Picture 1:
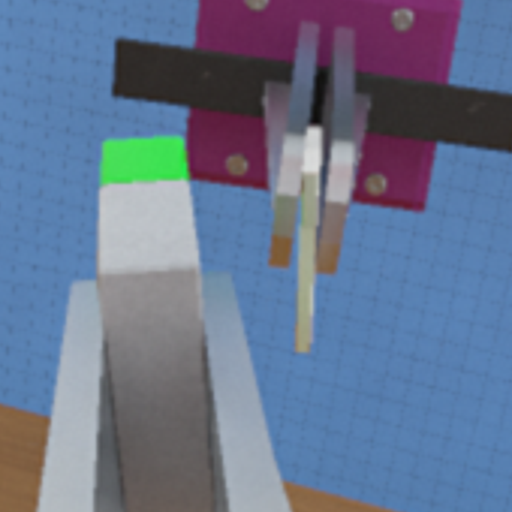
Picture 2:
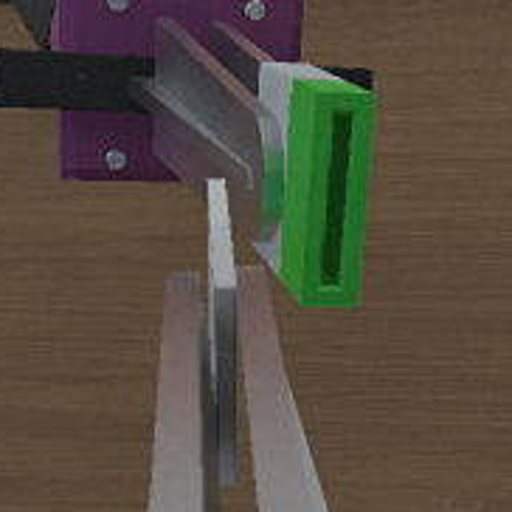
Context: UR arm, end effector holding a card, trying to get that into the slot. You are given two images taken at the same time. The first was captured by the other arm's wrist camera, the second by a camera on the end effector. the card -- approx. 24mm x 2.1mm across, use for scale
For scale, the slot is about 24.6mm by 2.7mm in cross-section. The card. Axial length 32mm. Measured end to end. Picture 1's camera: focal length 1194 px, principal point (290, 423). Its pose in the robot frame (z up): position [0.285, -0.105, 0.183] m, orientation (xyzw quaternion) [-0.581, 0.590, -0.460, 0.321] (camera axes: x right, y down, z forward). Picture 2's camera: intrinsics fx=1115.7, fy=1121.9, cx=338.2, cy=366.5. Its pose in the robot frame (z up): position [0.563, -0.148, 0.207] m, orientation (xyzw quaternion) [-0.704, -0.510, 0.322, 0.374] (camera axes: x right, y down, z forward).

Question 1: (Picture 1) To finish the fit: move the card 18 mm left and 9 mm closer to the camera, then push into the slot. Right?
No. Tilt the card's tail end 7 degrees left and 9 degrees closer to the camera, pivoting on its leading end. Twist it 4 degrees clockwise, as seen from its tail end. Then make that move, and slide it straight in.
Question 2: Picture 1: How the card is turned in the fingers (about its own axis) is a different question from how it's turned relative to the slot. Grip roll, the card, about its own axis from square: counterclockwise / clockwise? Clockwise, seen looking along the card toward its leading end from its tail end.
clockwise
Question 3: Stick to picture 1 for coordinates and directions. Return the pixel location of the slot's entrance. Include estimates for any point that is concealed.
(153, 268)
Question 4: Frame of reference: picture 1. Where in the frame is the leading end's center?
(306, 265)
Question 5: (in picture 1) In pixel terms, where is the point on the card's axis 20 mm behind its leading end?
(309, 226)
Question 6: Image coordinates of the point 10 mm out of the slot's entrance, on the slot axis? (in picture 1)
(152, 236)
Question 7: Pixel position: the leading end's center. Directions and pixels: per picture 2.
(217, 267)
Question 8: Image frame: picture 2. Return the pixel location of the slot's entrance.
(337, 203)
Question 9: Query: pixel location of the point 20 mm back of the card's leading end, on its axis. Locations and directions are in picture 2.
(222, 338)
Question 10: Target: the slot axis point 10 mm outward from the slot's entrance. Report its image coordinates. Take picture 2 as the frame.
(358, 220)
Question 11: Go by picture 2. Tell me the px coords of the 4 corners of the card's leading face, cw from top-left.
(207, 178), (224, 178), (226, 349), (210, 350)
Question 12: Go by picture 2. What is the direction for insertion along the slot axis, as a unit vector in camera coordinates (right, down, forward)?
[-0.28, -0.36, 0.89]
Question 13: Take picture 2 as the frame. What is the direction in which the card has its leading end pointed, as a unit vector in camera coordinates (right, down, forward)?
[-0.13, -0.48, 0.87]
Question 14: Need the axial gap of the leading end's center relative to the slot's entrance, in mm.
12
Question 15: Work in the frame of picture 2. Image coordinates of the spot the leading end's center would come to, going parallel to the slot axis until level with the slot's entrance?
(201, 244)
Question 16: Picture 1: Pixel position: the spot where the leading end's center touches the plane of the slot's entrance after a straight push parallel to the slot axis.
(319, 304)
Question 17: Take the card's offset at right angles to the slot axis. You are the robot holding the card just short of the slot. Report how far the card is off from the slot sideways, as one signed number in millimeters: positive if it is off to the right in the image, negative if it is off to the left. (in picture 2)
-20 mm
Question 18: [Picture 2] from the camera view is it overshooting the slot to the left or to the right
to the left
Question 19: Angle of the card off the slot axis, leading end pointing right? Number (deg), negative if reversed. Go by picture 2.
9
